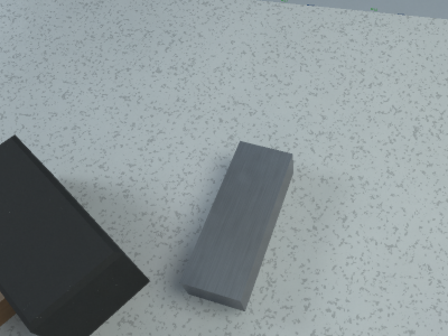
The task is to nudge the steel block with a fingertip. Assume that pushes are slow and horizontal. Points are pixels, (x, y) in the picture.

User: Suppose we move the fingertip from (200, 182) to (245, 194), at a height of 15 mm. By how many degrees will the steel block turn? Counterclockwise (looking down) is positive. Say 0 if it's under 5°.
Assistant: -25
